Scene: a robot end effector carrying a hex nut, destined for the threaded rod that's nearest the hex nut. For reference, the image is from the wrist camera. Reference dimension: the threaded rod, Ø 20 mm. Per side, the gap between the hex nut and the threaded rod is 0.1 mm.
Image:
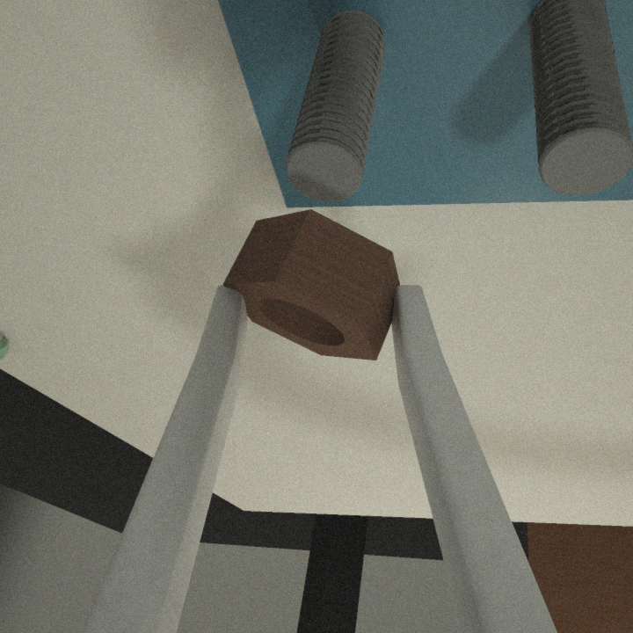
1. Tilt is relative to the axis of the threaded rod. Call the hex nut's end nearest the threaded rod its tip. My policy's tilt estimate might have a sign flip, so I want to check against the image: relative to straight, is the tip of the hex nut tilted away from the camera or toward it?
The tip is tilted toward the camera.
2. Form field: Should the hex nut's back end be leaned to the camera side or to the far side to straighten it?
The back end should be leaned 14° to the camera side.
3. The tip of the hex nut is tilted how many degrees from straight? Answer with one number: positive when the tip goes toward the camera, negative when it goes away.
+14°
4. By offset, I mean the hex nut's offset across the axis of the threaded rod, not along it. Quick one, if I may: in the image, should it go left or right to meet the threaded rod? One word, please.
left
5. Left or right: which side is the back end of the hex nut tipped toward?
Left
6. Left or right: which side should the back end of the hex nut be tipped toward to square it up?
Right
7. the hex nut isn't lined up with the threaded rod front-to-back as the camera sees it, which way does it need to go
back, away from the camera
